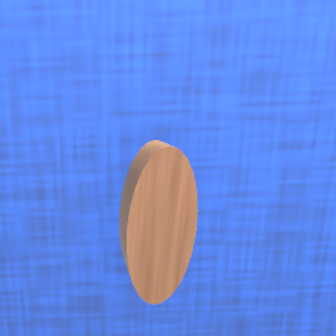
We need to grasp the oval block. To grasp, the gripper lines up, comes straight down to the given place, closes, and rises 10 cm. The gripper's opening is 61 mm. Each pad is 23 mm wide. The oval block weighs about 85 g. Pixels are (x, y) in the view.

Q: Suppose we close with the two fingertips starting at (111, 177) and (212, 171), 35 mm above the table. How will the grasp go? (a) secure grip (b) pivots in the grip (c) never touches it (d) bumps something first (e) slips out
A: a
